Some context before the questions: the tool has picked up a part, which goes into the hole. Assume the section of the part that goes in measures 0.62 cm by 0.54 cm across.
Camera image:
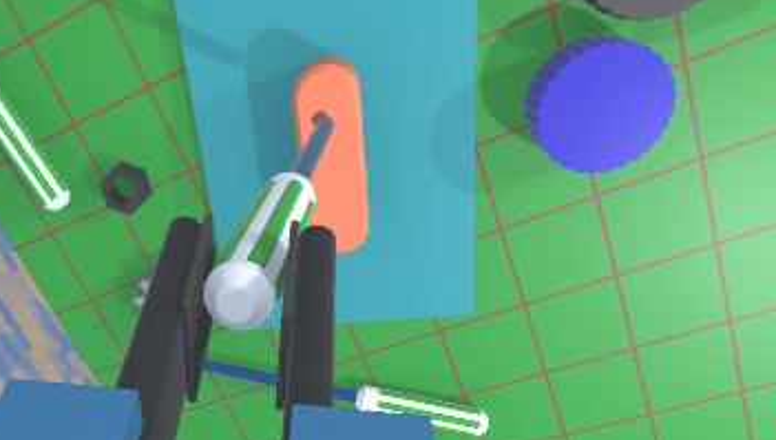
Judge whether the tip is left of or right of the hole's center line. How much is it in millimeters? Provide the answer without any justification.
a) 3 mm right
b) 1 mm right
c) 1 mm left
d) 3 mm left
a

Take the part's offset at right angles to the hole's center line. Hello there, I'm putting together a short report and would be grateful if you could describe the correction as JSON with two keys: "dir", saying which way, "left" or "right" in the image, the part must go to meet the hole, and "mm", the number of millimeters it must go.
{"dir": "left", "mm": 3}

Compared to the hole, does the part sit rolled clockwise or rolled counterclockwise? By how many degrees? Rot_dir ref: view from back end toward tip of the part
Hard to tell from this view: probably between 27° clockwise and 5° counterclockwise. A closer look or another angle would help.

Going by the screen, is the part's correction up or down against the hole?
The correction is down on the screen.

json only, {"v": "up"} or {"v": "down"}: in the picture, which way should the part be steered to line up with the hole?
{"v": "down"}

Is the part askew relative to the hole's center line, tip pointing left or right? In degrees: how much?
Right, 4°

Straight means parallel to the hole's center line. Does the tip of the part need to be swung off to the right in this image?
No.

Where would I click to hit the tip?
[326, 124]

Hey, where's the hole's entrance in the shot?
[319, 120]

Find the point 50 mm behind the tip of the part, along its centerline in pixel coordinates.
[307, 160]

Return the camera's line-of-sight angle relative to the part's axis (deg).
13°

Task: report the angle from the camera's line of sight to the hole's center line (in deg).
11°

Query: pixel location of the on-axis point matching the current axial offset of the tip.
[317, 128]

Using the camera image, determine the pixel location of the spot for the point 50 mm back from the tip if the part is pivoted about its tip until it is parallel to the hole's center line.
[318, 159]

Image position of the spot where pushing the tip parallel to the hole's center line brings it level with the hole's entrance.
[327, 116]
